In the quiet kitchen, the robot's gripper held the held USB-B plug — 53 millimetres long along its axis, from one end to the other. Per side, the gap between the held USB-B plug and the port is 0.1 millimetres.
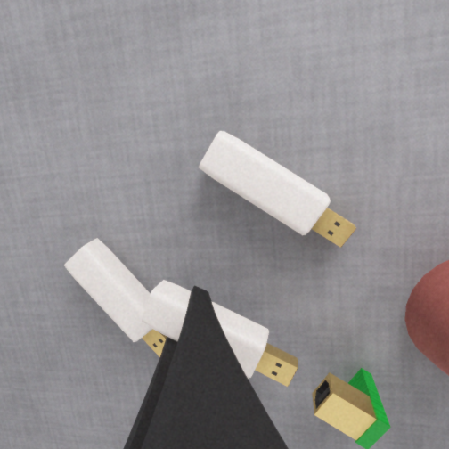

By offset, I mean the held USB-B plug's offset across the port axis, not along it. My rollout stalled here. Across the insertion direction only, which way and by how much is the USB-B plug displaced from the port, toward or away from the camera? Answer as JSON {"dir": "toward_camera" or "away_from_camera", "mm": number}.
{"dir": "toward_camera", "mm": 3.5}
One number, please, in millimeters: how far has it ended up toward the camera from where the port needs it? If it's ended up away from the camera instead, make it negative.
+3.5 mm
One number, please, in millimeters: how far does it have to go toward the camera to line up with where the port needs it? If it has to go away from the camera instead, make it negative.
-3.5 mm
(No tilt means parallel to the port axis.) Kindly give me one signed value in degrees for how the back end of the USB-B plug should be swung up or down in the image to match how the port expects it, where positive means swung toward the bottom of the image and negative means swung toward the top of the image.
-4.5°
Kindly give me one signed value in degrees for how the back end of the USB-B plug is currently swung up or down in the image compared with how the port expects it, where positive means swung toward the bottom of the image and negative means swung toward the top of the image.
+4.5°
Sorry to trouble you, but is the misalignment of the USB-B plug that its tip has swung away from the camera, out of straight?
No
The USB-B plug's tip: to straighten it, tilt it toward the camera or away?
Away, by 8.4°.
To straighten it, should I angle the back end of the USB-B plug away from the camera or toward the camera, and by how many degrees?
Toward the camera, 8.4 degrees
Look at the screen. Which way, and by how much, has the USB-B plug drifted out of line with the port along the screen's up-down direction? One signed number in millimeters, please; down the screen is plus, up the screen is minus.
-1.5 mm
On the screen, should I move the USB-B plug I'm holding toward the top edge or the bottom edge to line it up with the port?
bottom
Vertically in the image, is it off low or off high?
High
